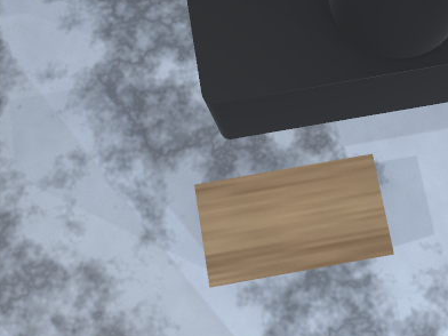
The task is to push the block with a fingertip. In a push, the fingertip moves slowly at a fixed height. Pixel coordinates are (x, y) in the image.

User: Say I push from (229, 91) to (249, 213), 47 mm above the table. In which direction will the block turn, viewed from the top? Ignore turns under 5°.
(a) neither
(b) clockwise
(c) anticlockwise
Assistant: c

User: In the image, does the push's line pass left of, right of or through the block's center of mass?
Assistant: Left of it

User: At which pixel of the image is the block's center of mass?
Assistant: (291, 224)

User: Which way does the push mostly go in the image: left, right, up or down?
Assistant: down
